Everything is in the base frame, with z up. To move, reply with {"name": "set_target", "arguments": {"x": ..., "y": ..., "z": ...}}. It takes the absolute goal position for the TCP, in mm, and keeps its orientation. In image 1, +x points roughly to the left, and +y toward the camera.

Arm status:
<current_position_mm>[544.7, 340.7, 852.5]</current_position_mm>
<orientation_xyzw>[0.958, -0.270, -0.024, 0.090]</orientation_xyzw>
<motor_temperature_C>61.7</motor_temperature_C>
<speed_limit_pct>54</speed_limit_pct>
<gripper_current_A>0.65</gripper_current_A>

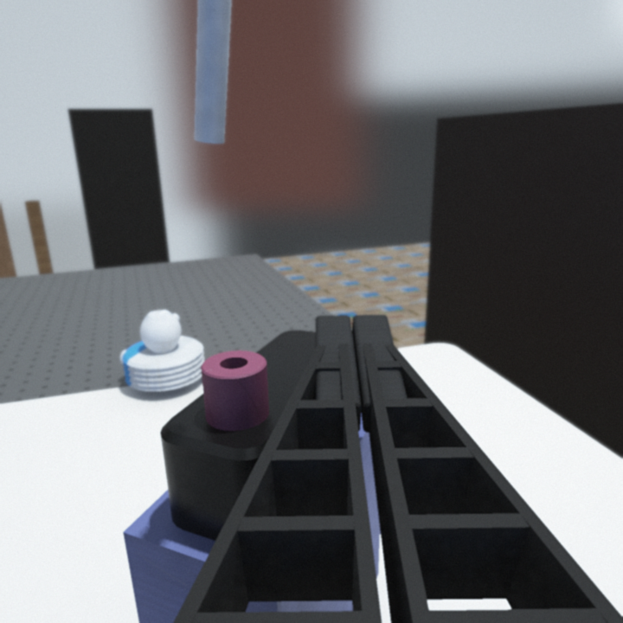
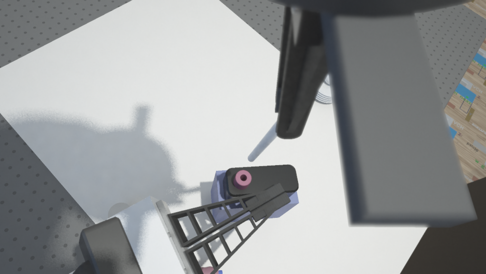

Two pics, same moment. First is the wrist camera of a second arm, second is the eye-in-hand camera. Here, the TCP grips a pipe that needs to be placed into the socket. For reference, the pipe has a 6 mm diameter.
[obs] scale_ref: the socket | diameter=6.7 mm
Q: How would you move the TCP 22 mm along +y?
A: {"name": "set_target", "arguments": {"x": 544.7, "y": 362.7, "z": 852.5}}
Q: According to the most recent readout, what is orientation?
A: [0.958, -0.270, -0.024, 0.090]
